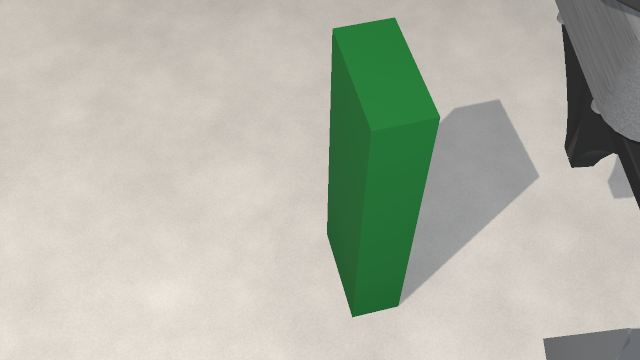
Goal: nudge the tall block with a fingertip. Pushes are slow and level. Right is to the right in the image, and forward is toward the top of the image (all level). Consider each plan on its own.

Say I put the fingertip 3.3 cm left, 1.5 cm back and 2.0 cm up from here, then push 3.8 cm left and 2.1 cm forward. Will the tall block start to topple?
Yes

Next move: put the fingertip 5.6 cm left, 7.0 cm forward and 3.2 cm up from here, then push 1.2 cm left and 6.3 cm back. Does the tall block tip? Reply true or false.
true

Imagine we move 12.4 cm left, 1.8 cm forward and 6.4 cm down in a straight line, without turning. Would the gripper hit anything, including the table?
Yes.
